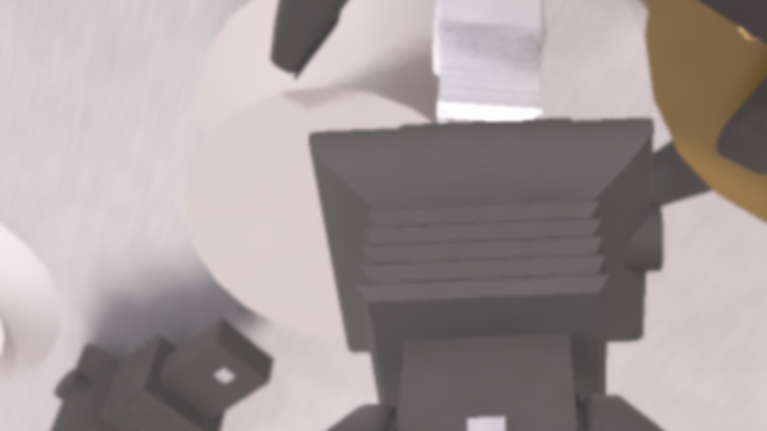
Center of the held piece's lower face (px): (488, 170)
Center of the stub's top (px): (488, 134)
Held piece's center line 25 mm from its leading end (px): (488, 248)
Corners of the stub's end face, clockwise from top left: (439, 109), (540, 116), (536, 158), (437, 152)
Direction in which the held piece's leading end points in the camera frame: [-0.03, -0.69, 0.73]
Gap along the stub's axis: 28.1 mm
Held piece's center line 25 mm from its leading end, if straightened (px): (488, 248)
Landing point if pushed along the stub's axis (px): (488, 97)

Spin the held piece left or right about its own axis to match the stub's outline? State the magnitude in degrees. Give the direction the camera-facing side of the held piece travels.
7 degrees right

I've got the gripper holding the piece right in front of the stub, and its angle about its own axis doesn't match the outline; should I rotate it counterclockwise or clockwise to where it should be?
Rotate it 7° clockwise.

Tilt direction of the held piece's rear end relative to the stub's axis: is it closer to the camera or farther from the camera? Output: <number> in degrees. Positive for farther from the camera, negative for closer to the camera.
0

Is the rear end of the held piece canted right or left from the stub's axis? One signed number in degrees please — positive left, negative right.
0

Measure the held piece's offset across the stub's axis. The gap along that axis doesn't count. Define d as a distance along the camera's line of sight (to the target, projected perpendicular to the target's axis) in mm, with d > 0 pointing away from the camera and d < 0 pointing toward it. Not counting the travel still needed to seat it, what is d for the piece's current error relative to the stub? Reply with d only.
-8.9

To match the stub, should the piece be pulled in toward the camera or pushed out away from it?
Pushed out
